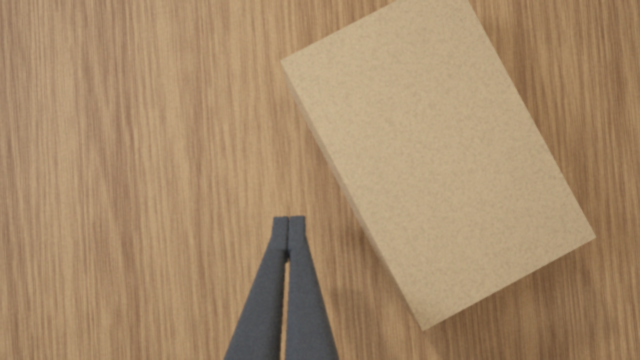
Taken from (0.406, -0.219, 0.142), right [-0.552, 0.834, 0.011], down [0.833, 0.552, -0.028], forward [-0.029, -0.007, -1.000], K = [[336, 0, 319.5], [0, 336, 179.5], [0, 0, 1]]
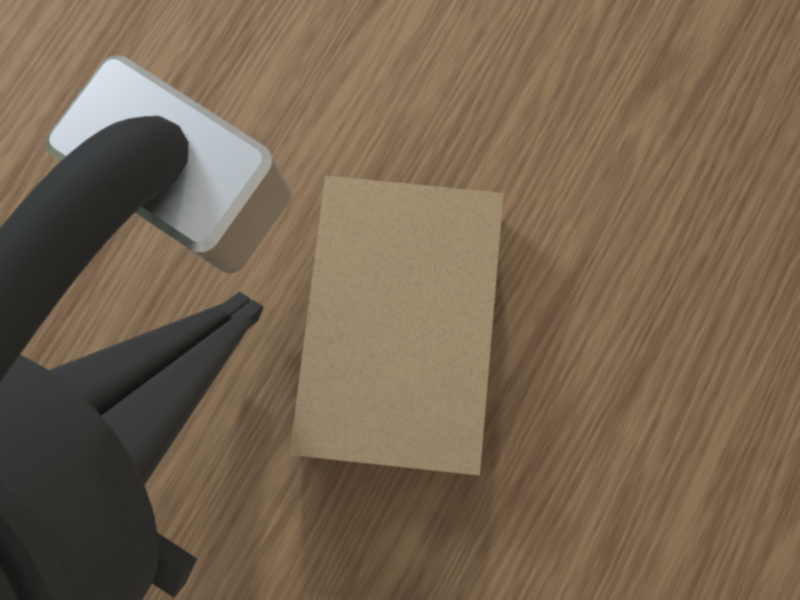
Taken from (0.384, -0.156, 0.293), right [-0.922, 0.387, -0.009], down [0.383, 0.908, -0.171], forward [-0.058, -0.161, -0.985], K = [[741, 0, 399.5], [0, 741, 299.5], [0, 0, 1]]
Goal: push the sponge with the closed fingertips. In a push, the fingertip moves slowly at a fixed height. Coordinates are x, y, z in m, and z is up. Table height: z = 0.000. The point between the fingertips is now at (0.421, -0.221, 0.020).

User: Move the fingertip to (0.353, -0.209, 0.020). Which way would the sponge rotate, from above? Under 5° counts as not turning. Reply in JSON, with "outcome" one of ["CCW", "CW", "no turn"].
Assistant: {"outcome": "CW"}

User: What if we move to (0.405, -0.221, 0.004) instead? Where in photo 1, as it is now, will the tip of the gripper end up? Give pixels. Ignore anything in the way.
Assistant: (314, 184)
